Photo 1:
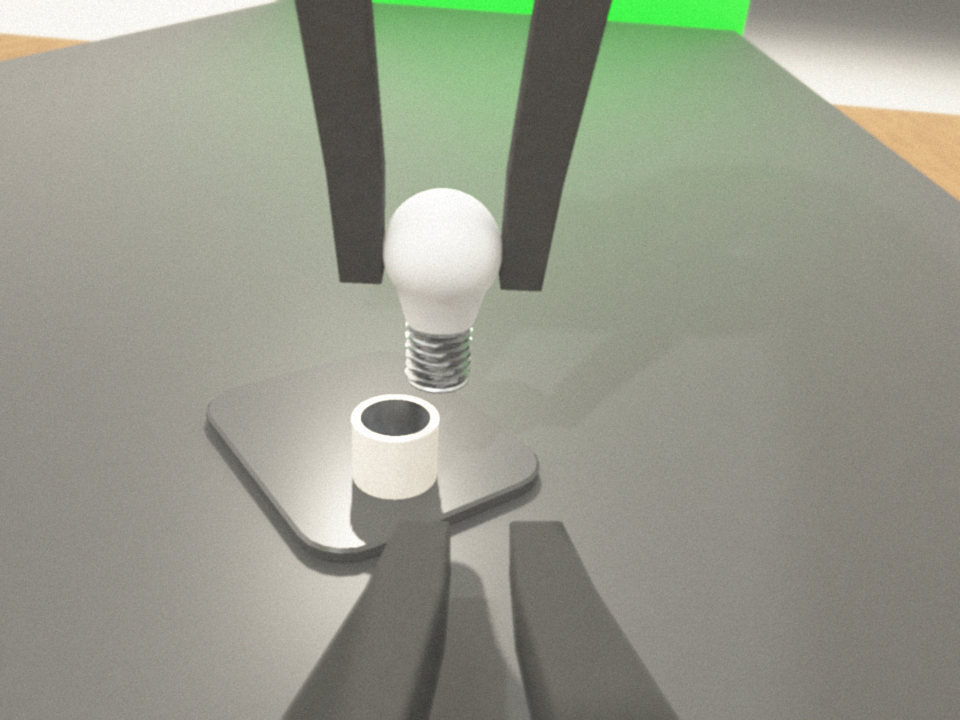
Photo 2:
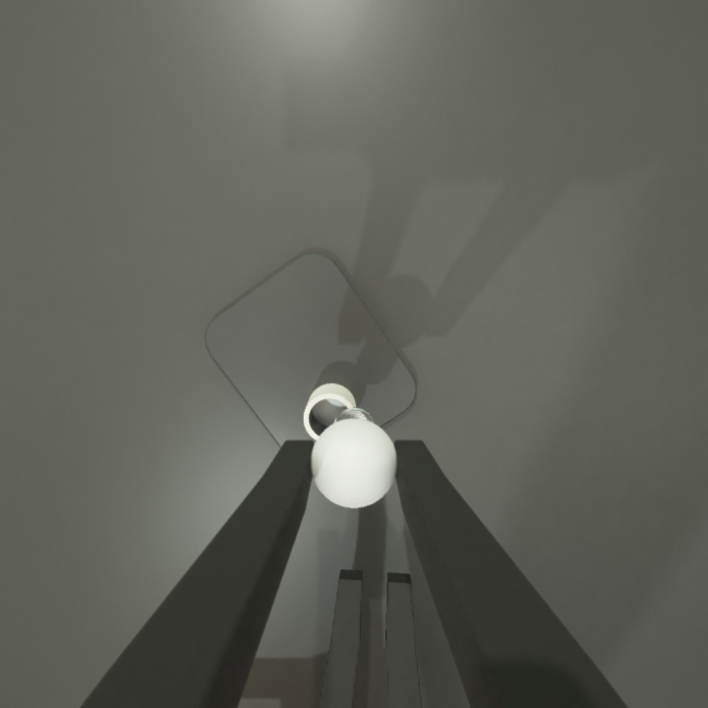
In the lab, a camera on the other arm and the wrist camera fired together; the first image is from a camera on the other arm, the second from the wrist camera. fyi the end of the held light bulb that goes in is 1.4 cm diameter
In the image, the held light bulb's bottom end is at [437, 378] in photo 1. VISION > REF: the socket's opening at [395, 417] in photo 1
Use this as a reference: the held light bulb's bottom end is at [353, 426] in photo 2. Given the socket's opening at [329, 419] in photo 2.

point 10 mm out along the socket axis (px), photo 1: [396, 377]
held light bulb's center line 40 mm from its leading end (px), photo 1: [444, 195]
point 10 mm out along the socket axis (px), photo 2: [328, 428]
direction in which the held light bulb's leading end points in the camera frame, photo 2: [0.00, -0.17, 0.98]
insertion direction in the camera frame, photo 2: [0.00, -0.17, 0.98]
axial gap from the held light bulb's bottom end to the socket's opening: 9.7 mm
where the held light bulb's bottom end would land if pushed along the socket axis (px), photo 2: [353, 417]
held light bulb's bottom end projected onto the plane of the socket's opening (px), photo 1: [435, 417]

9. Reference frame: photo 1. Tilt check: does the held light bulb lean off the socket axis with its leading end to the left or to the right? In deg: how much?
0°

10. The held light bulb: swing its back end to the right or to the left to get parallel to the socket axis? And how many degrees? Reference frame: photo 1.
0°
